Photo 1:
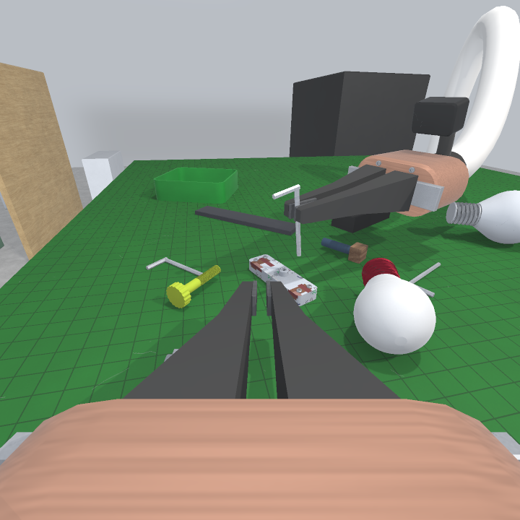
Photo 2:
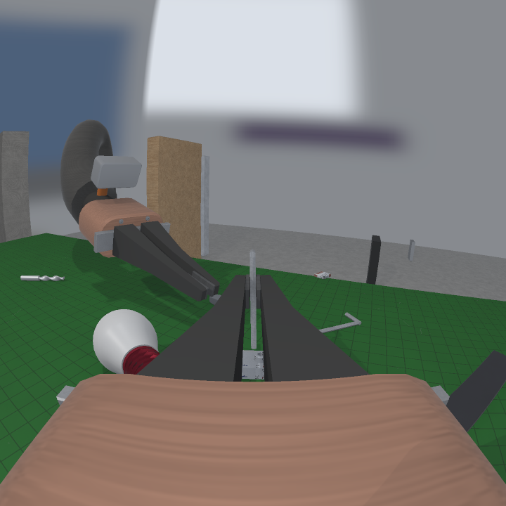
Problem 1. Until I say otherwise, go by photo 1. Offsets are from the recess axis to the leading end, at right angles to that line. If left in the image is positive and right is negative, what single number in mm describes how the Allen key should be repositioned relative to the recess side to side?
+12 mm
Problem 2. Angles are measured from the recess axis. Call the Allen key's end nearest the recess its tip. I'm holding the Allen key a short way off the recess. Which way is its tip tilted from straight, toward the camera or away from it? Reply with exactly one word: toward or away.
away
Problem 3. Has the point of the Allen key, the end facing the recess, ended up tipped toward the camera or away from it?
Away from it
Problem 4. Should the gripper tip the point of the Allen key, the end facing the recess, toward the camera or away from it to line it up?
Toward the camera
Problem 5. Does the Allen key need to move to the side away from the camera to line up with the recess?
No
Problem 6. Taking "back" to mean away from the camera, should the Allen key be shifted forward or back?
forward
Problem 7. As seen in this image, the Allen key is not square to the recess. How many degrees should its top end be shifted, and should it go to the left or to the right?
6 degrees, to the right
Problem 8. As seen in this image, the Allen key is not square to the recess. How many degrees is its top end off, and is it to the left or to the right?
6 degrees, to the left
